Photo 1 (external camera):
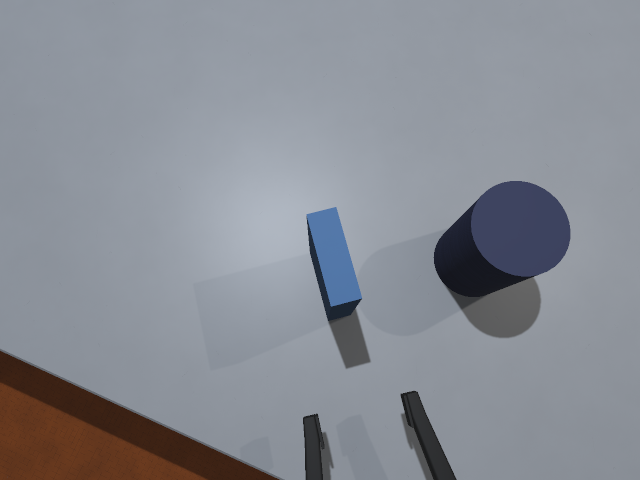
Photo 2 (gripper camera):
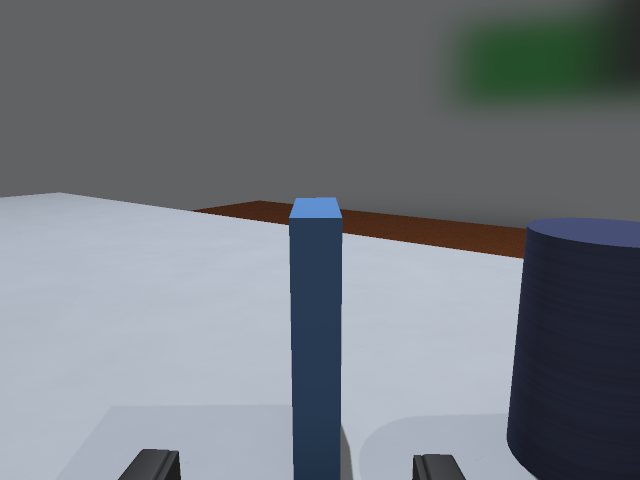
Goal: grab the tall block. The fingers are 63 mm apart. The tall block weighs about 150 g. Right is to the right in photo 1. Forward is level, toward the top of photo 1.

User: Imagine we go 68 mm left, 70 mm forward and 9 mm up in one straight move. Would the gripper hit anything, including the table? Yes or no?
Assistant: Yes
